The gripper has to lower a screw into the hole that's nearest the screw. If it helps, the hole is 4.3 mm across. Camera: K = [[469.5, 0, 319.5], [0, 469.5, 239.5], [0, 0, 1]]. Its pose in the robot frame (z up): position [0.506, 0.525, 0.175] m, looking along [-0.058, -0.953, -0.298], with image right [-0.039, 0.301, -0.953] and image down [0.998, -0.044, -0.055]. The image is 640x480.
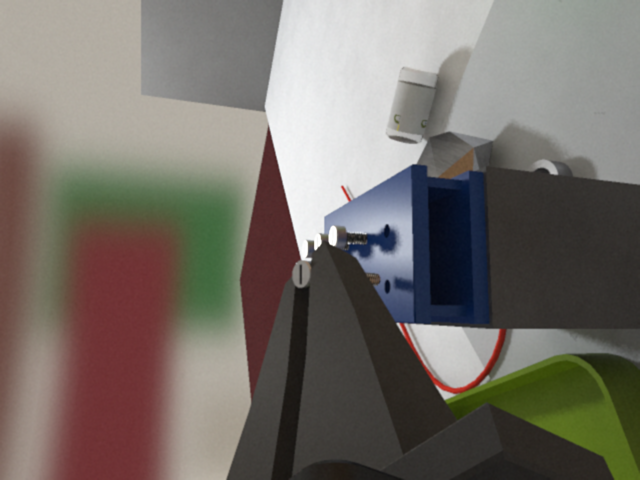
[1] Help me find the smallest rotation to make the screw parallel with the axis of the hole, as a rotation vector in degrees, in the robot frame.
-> [26, 2, 0]
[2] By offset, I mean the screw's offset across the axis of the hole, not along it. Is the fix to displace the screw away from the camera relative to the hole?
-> No
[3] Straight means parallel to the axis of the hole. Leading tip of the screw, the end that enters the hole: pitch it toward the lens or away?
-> Toward the lens
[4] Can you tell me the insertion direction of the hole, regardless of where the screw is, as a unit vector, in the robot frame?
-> [0.00, 0.00, -1.00]
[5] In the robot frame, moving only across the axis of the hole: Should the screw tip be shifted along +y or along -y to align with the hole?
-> +y
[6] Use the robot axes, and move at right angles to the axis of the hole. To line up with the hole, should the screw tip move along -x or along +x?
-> +x
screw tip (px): (375, 279)
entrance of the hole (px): (387, 286)
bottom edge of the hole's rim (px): (387, 293)
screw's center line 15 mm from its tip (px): (341, 277)
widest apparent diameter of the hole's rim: 14 px
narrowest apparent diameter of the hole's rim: 6 px
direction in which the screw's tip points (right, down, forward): [0.73, 0.10, 0.68]
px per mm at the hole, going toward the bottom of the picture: 3.4
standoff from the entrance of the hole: 3.2 mm
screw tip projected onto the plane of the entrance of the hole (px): (385, 280)
